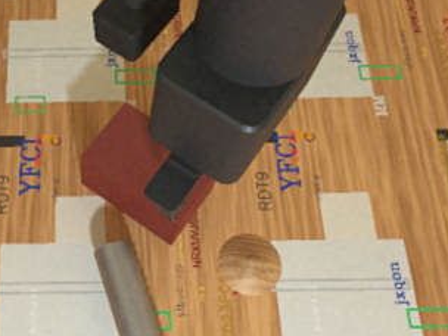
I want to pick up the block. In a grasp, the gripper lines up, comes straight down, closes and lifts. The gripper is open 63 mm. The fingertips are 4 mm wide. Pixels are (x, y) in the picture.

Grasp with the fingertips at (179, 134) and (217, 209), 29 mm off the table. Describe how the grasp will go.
It slips out as the fingers close.
